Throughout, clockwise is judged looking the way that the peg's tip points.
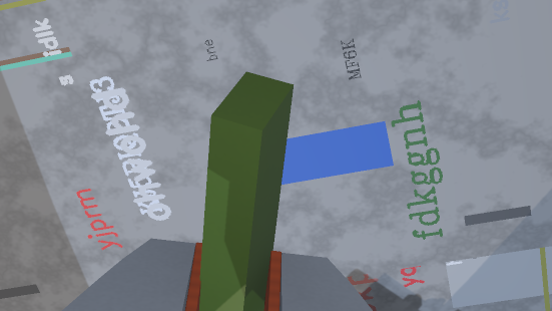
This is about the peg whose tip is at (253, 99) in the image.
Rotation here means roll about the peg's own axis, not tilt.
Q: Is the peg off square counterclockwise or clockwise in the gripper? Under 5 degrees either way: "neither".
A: Counterclockwise
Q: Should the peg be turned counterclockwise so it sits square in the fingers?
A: No
